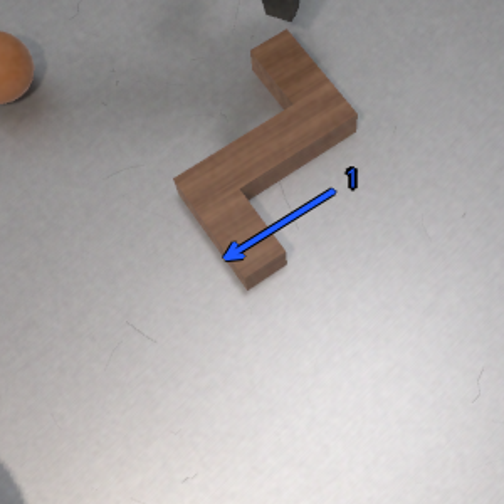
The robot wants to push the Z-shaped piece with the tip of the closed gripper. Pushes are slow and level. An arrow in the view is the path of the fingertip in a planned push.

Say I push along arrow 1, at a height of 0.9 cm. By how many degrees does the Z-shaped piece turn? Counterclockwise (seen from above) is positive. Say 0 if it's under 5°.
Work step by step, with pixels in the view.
The push goes from (332, 191) to (226, 257).
In the view, it goes mostly left.
The center of mass is at (268, 154).
The push's line passes below the center of mass.
Pushing left, below the center of mass, turns it clockwise.
Answer: -17
